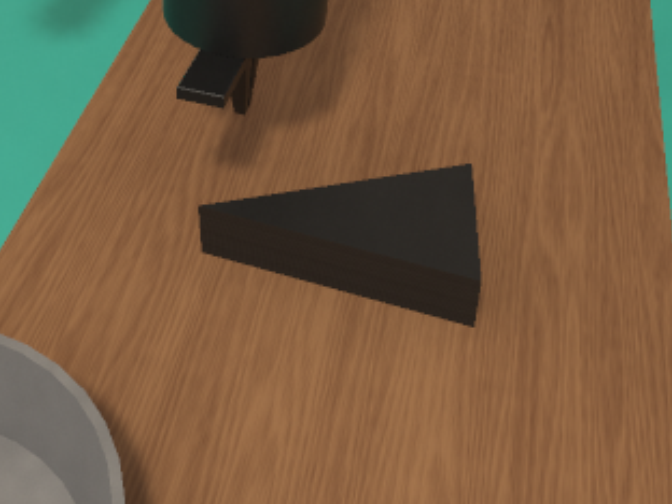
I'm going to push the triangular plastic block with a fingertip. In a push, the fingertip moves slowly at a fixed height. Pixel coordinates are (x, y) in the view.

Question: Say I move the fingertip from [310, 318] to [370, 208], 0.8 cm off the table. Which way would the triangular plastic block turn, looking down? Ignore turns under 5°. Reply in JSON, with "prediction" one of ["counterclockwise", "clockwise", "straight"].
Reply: {"prediction": "clockwise"}
